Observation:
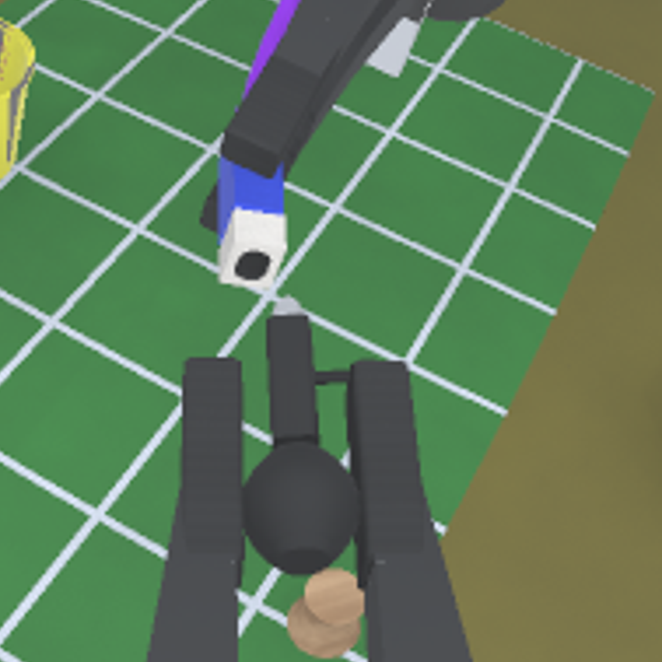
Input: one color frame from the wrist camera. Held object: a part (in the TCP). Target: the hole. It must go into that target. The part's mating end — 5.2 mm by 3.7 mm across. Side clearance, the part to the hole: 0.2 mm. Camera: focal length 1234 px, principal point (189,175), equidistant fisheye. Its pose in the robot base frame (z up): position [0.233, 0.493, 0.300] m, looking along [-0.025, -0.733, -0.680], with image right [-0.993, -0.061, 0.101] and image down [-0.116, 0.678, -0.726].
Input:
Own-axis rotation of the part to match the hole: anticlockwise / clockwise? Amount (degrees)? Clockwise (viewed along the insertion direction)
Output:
Hard to tell from this view: probably between 25° clockwise and 6° anticlockwise. I'd look again from closer, or from another side.
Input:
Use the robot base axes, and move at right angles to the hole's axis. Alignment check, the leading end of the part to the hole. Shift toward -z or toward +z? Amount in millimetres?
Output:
-z, 10.1 mm
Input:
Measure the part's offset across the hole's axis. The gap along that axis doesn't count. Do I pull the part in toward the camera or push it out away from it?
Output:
Push it out away from the camera, 9.5 mm.
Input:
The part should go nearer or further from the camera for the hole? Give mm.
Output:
Further, 9.5 mm.
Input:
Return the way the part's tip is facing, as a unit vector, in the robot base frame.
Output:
[0.06, -1.00, 0.02]
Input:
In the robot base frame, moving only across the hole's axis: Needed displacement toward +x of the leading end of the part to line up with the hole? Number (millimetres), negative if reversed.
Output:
2.4
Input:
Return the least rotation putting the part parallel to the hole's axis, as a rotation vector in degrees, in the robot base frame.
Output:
[0, 0, -1]
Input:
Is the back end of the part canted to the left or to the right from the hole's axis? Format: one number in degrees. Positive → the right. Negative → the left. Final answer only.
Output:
1
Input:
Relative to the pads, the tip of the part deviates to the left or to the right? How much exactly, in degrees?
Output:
left, 1°
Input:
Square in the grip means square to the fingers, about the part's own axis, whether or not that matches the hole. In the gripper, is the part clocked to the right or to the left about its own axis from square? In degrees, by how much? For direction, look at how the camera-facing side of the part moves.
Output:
Hard to tell from this view: somewhere between 21° left and 10° right. A closer look or another angle would help.
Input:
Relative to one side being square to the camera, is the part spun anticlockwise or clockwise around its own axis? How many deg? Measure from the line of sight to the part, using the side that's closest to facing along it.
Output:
Unclear from this view: probably between 9° clockwise and 22° anticlockwise. A closer look or another angle would help.
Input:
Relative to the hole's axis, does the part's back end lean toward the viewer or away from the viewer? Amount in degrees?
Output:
0°
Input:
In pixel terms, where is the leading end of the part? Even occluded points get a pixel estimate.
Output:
(287,305)
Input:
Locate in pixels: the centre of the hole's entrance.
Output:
(252,265)
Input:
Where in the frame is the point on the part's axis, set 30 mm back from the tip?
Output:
(301,530)
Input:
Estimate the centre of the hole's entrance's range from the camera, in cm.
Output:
16.1 cm
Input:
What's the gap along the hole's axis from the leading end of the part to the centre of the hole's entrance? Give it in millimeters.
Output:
14.8 mm
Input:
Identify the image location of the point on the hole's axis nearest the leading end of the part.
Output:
(254,356)
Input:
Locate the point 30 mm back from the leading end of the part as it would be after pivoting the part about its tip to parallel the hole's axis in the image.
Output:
(297,530)
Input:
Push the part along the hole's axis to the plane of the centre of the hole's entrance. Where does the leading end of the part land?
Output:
(282,213)
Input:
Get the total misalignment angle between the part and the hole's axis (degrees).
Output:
1°
